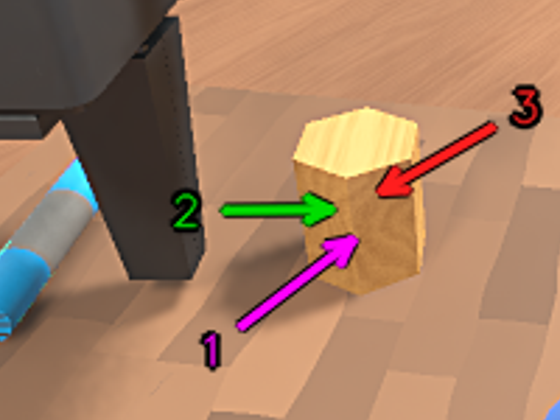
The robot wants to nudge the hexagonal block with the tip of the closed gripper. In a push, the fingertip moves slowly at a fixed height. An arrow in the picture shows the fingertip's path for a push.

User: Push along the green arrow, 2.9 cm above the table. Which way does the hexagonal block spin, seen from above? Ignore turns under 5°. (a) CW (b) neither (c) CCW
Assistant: c
